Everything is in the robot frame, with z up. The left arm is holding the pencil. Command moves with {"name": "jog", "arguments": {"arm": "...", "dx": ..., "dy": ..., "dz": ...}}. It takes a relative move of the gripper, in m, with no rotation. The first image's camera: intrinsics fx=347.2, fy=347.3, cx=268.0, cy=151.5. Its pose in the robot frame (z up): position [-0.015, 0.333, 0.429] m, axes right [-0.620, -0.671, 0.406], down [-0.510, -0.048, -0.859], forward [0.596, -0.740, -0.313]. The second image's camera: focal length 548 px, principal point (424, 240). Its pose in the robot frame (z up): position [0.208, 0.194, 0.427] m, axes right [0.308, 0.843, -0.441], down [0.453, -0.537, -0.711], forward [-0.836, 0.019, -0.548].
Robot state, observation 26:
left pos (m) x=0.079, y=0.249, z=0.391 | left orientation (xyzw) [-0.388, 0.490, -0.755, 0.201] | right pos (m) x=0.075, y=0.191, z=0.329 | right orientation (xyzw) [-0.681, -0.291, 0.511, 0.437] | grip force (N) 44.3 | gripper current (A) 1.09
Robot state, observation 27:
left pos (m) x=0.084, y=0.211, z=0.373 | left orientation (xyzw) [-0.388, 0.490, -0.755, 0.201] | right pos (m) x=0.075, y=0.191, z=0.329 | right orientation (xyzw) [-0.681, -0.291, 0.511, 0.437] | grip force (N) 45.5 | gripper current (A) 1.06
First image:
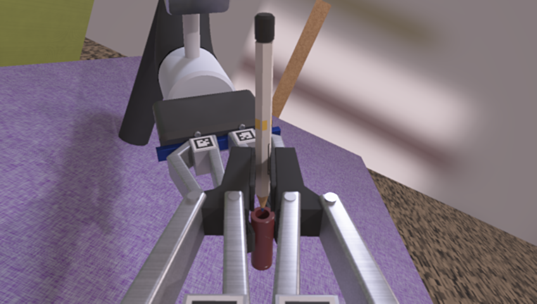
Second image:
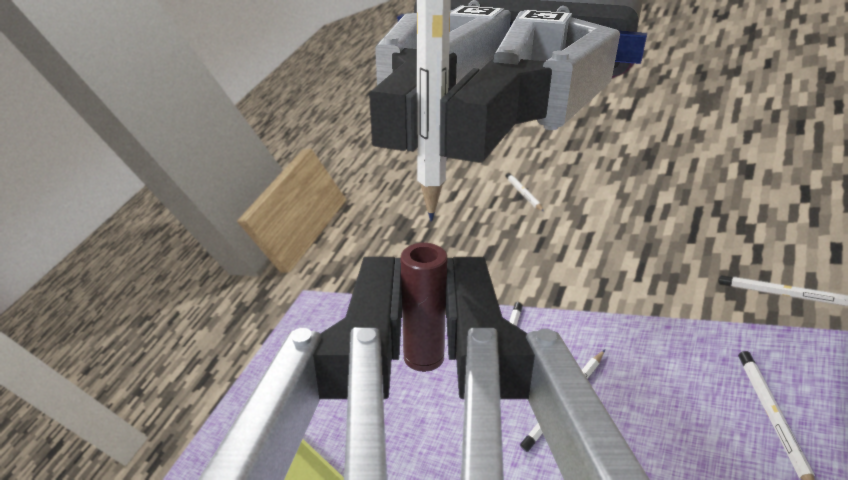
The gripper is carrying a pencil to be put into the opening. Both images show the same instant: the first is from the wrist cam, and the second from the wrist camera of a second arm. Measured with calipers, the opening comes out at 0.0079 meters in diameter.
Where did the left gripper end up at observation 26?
x=0.079, y=0.249, z=0.391

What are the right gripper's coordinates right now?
x=0.075, y=0.191, z=0.329

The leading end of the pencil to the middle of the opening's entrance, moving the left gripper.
{"name": "jog", "arguments": {"arm": "left", "dx": 0.004, "dy": -0.007, "dz": -0.006}}
